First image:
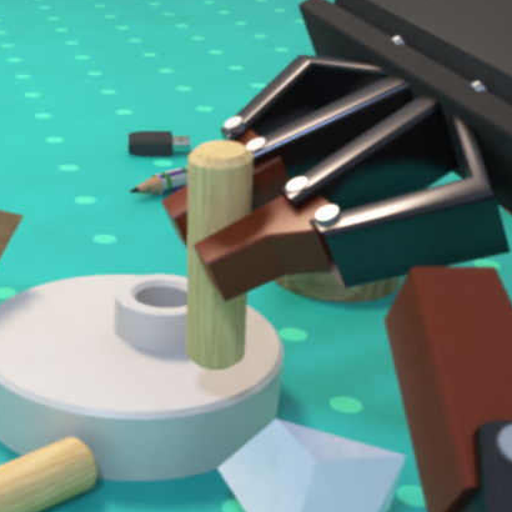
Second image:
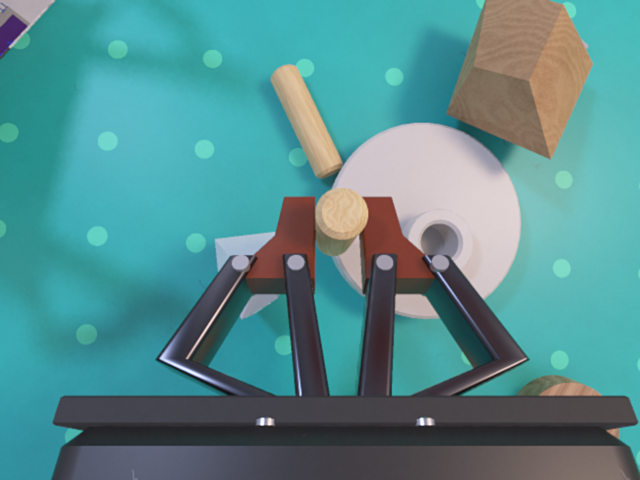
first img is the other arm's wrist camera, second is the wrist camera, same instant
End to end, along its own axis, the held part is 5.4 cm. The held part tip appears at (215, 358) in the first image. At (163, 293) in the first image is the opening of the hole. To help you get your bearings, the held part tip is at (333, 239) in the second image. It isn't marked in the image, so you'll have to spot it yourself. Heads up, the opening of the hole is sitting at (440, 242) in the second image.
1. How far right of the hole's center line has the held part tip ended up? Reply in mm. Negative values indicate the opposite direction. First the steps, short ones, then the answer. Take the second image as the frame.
Tip at (333, 239), hole at (440, 242)
Gap along the axis ≈ 3.0 mm
Pushed straight in, it lands at (332, 239)
Its miss has a component of 108.3 px left
Scale that way ≈ 2.41 px/mm
Offset = 108.3 / 2.41 = 44.9 mm
So: -44.9
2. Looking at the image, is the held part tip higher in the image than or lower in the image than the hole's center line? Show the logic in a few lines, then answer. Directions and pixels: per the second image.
Tip at (333, 239), hole at (440, 242)
Gap along the axis ≈ 3.0 mm
Pushed straight in, it lands at (332, 239)
Its miss has a component of 2.6 px up in the image
Scale that way ≈ 2.44 px/mm
Offset = 2.6 / 2.44 = 1.1 mm
So: Higher
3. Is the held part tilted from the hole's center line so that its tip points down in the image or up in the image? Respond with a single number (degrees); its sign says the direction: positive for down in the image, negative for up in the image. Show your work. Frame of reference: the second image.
Tip at (333, 239)
50 mm back along its center line: (341, 215)
If it were straight, that would be at (350, 229)
The difference has a component of 14.3 px up in the image
At about 3.66 px/mm, that's 14.3 / 3.66 = 3.9 mm
Its rear end leans asin(3.9 / 50) = 4° that way, so its tip points down in the image
So: +4
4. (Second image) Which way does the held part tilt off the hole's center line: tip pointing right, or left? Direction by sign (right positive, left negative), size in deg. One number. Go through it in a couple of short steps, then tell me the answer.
Tip at (333, 239)
50 mm back along its center line: (341, 215)
If it were straight, that would be at (350, 229)
The difference has a component of 9.6 px left
At about 3.65 px/mm, that's 9.6 / 3.65 = 2.6 mm
Its rear end leans asin(2.6 / 50) = 3° that way, so its tip points right
So: +3
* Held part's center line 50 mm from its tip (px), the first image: (220, 167)
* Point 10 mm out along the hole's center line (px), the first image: (165, 261)
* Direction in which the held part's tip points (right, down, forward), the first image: [0.08, 0.84, 0.53]
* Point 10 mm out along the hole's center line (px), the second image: (450, 241)
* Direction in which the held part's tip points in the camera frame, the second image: [-0.02, 0.15, 0.99]
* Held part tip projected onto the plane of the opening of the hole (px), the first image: (214, 368)
